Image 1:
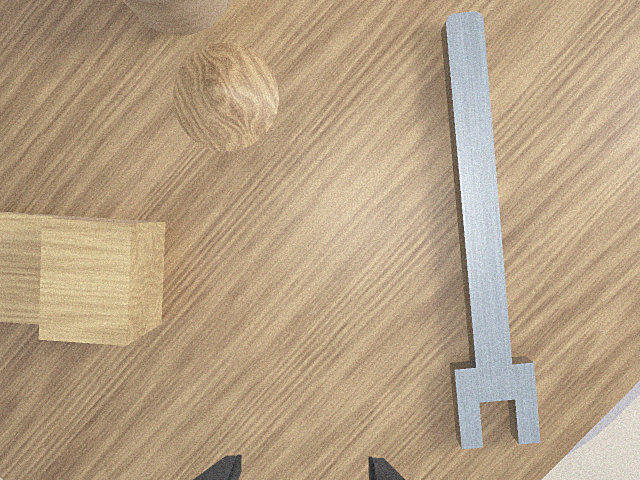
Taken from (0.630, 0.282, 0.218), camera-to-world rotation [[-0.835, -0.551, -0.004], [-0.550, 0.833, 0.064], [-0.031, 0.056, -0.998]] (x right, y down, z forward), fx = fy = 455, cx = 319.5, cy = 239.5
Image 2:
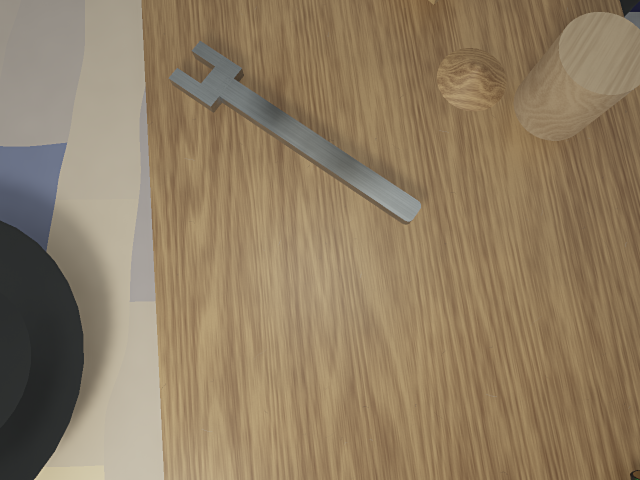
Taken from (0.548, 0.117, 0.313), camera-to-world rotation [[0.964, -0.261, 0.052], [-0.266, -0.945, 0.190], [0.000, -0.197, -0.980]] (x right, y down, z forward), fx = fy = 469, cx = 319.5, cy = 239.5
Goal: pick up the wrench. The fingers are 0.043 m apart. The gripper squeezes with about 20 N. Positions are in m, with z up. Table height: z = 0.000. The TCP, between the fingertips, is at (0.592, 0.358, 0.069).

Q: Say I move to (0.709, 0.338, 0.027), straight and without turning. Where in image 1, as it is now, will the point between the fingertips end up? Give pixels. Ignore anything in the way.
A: (105, 222)

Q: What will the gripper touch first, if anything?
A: The stepped block
